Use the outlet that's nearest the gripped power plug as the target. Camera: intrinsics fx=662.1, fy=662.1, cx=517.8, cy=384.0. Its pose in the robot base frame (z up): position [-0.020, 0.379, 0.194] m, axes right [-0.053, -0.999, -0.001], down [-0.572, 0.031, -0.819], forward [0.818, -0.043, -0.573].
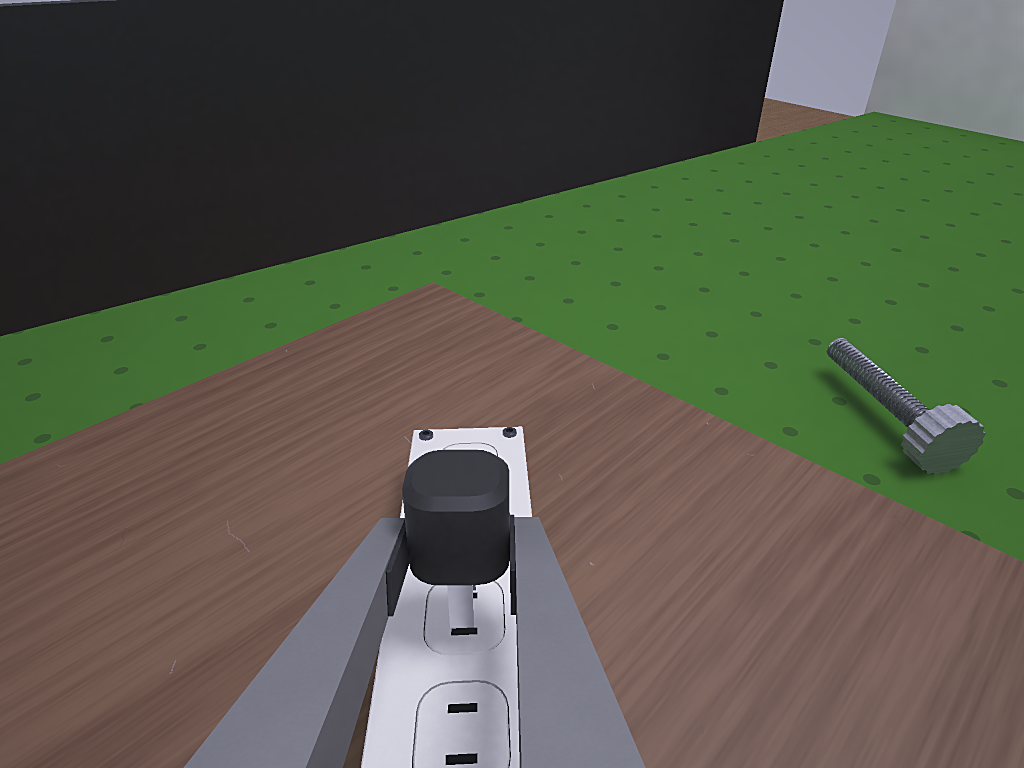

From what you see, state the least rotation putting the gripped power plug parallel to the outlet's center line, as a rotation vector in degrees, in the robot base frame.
[-1, 0, 0]
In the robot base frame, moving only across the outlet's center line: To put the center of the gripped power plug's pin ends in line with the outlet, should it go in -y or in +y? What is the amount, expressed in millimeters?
0 mm
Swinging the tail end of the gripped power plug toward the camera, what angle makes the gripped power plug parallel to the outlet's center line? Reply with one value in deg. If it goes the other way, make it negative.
0
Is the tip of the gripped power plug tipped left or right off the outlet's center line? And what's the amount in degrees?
1° left
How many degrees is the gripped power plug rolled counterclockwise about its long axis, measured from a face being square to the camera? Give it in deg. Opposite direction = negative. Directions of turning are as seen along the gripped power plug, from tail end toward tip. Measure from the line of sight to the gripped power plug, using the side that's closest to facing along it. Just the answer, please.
-5
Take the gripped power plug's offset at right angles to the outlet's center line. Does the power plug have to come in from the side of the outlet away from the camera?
No
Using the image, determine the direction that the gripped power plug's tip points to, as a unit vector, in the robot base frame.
[-0.10, 0.01, -1.00]
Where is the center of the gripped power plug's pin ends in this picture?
(463, 607)
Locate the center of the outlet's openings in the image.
(464, 613)
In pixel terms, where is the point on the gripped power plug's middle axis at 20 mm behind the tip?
(460, 552)
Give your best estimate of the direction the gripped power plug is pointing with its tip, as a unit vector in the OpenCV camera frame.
[0.00, 0.87, 0.49]
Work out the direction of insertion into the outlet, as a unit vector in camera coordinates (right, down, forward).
[0.01, 0.87, 0.49]
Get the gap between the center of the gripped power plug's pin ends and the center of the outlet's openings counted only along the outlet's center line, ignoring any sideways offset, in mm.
6
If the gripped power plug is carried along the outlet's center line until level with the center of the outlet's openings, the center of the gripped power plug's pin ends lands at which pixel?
(464, 623)
